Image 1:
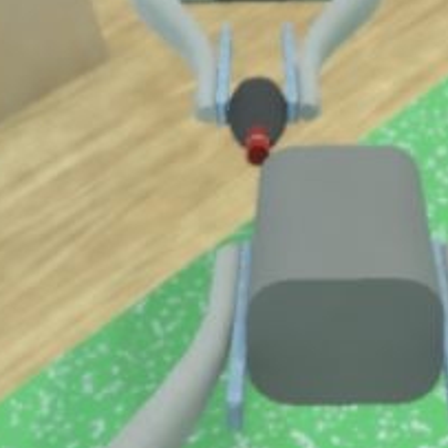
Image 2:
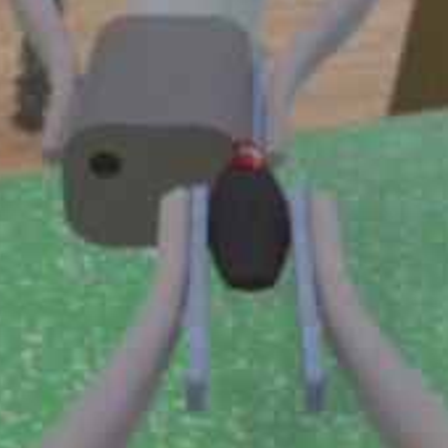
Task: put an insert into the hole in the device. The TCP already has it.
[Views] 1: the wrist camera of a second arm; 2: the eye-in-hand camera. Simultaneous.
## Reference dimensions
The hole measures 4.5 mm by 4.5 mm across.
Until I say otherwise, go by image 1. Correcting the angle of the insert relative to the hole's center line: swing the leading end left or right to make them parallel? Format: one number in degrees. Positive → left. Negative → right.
3

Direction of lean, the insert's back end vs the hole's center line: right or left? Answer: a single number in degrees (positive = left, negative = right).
3

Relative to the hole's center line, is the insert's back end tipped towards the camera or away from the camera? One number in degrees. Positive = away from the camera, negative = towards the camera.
1

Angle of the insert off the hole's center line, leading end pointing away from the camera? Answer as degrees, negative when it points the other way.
-1

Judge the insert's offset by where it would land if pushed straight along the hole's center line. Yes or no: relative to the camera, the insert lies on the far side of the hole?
No

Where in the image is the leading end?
x=257, y=156

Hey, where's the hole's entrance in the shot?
x=381, y=182

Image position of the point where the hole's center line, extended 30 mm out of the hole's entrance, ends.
x=373, y=109

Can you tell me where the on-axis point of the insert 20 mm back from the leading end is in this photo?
x=257, y=109

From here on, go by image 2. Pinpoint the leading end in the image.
x=245, y=150

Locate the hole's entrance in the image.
x=105, y=166

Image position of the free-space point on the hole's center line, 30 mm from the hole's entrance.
x=77, y=280

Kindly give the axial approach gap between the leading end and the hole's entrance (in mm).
2.0

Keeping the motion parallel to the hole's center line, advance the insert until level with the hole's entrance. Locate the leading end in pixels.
x=245, y=144

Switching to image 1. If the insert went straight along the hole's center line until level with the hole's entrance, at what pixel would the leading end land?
x=257, y=161

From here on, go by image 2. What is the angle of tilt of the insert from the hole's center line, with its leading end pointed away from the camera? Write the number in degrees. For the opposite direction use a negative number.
0
